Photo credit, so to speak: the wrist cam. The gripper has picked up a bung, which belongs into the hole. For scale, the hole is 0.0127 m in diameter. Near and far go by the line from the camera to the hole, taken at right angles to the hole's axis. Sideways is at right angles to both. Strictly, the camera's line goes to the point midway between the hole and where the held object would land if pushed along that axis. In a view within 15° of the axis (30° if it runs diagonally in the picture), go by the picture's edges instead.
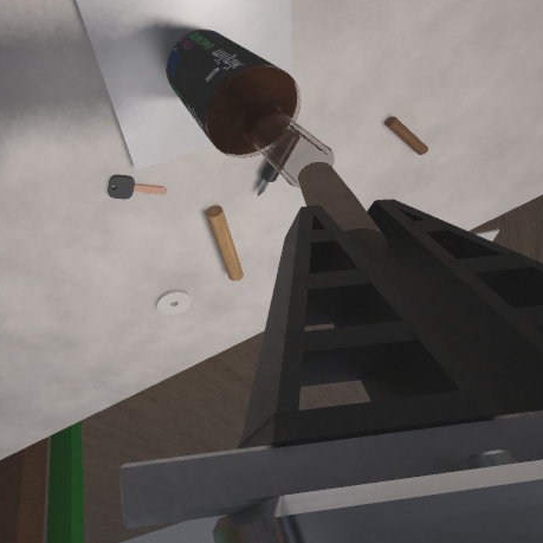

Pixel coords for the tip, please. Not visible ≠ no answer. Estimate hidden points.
(315, 176)

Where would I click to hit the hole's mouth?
(310, 167)

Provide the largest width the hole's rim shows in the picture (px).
43 px

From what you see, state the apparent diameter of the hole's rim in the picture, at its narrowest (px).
28 px

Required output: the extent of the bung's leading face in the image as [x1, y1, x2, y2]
[298, 161, 333, 189]

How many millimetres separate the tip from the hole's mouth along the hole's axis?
5 mm

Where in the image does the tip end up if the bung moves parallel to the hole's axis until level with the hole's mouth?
(308, 169)

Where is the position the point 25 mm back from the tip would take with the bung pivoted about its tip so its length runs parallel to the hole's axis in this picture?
(368, 225)

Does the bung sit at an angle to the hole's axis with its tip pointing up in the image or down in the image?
Up

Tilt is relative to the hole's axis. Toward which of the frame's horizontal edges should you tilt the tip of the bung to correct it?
Toward the bottom edge

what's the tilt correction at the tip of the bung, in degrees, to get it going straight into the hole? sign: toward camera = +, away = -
+13°

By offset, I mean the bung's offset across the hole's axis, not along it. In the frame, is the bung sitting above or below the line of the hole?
Below

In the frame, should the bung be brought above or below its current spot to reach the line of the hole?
Above
